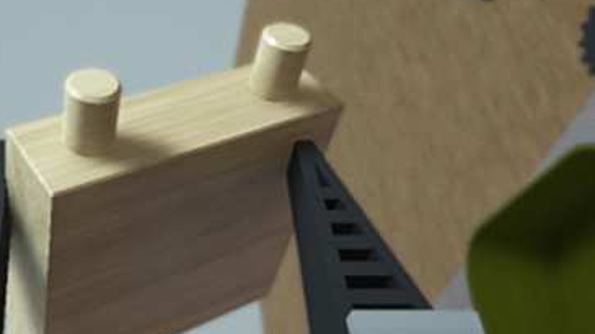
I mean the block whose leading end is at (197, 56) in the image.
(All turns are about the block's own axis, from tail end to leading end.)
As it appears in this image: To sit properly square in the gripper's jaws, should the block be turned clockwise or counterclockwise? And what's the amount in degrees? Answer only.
clockwise, 29°

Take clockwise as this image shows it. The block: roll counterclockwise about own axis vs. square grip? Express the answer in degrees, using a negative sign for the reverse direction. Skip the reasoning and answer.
29
